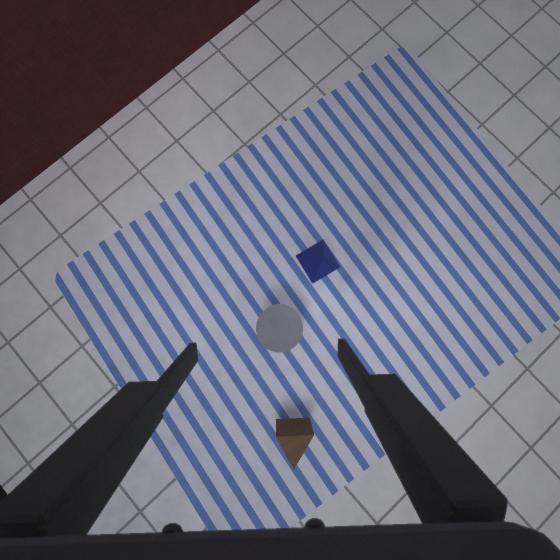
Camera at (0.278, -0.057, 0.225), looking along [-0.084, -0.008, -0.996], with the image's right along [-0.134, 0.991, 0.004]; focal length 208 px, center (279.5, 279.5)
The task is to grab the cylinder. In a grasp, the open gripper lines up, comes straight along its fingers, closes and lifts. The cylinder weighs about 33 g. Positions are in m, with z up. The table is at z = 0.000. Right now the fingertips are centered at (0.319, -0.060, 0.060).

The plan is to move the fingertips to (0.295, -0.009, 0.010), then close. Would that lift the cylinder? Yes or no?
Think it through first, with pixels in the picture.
Open fingertips: (270, 322) and (376, 319)
Their height above the table: 0.010 m
Way in: a finger hits the cylinder at (269, 335).
Answer: No

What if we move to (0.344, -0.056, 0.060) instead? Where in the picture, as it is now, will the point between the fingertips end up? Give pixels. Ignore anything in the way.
(268, 383)

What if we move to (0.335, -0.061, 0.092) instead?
(259, 390)

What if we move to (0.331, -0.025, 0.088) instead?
(317, 388)

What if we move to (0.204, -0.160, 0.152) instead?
(37, 68)
